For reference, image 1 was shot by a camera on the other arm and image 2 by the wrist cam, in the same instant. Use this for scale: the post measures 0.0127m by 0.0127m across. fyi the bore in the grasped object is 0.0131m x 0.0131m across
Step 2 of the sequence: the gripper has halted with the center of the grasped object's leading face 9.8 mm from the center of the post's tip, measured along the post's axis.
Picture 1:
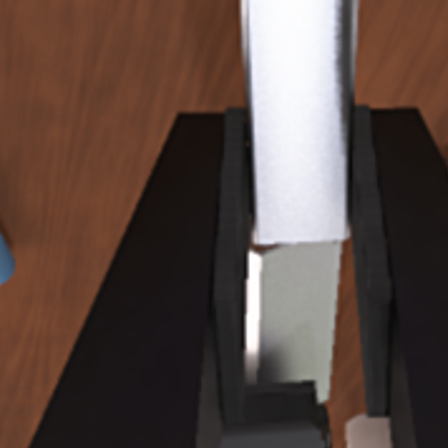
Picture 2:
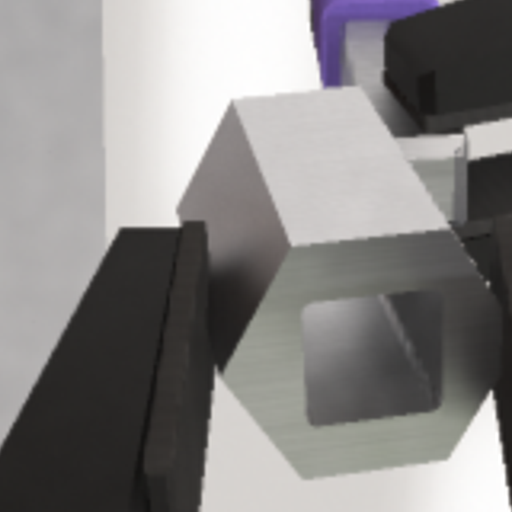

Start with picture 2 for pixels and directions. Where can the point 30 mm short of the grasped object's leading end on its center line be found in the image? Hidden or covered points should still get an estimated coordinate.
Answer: (354, 315)
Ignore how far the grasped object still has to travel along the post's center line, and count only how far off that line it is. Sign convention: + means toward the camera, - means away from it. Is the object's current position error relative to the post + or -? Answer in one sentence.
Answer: The error is +.
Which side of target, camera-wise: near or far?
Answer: Near.
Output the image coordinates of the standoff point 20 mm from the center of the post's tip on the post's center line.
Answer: (439, 272)
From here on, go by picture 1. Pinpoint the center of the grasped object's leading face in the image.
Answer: (256, 190)
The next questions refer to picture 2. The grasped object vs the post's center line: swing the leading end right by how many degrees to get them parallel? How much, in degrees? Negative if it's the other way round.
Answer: 8
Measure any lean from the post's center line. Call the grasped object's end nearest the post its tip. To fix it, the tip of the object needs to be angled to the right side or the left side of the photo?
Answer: It needs to be angled to the right side.
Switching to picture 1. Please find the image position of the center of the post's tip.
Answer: (298, 216)
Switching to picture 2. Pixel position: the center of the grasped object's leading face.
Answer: (300, 194)
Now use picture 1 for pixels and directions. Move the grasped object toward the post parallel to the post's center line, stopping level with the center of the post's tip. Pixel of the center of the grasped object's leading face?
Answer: (253, 143)
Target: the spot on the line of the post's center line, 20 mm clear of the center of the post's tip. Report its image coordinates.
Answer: (299, 309)
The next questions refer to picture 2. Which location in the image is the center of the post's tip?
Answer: (418, 191)
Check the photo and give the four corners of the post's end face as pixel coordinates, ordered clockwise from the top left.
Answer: (375, 154), (461, 150), (459, 227), (375, 231)
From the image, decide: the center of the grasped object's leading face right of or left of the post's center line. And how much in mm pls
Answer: left, 13.7 mm
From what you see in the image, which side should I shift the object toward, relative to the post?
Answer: The right
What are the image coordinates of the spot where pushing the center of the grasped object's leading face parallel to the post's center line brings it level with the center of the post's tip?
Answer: (295, 157)
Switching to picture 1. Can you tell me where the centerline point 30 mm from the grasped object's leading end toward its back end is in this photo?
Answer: (253, 332)
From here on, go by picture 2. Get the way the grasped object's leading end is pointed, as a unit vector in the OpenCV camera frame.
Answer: [-0.20, -0.48, 0.85]
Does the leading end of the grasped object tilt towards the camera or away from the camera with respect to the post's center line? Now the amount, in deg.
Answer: away, 2°
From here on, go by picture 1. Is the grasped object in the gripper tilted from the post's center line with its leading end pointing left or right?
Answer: right
